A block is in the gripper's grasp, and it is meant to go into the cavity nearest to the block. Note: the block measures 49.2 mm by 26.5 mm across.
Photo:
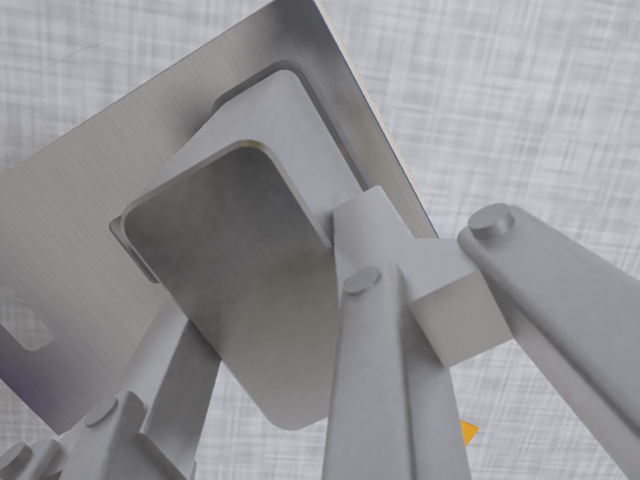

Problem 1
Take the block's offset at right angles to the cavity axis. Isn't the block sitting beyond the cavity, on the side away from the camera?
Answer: No
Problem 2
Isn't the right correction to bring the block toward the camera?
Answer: No
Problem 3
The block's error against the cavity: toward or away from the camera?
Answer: Toward
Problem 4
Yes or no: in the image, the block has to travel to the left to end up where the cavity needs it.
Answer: No
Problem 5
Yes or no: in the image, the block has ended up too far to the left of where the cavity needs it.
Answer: Yes
